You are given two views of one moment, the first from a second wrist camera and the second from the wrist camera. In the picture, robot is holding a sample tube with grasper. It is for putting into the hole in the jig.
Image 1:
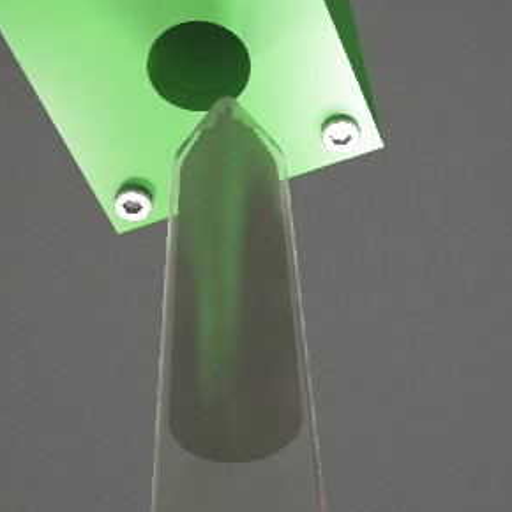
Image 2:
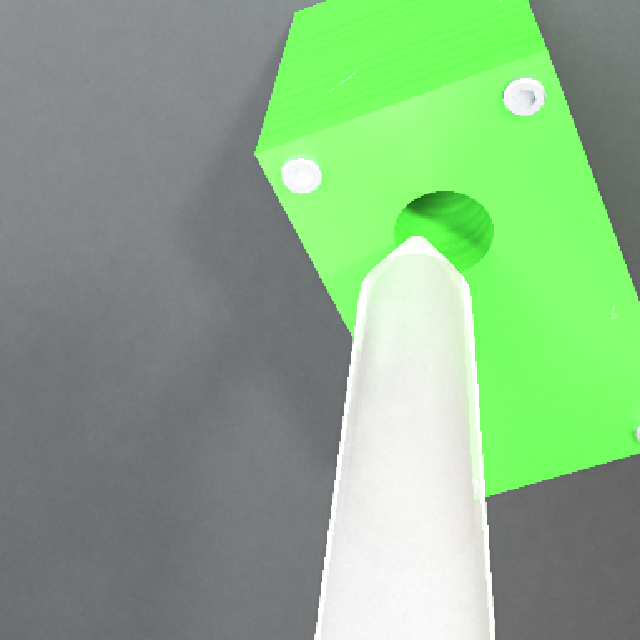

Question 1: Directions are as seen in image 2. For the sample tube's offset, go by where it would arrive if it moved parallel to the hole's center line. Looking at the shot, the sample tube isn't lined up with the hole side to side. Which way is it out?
Left

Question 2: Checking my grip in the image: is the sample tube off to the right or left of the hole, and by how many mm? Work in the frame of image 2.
Left, 4.3 mm

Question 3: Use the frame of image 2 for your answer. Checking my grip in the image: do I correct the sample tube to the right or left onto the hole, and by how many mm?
Right, 4.3 mm

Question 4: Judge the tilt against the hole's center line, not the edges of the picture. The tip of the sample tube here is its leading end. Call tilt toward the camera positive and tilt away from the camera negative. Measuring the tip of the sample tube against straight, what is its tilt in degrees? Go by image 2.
-4°

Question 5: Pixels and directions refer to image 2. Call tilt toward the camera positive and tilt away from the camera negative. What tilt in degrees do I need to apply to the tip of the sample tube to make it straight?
+4°

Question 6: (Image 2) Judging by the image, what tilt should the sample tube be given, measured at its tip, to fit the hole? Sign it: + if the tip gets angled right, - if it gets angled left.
-2°

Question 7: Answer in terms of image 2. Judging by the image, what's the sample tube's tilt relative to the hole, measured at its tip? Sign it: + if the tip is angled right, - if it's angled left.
2°

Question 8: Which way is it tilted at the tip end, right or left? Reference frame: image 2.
right

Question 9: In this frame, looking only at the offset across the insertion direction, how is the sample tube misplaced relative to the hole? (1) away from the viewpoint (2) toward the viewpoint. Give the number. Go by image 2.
2

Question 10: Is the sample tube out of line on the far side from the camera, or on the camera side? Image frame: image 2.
On the camera side, 3.0 mm.

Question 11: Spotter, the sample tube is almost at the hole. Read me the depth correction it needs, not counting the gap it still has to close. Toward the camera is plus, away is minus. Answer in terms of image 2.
-3.0 mm
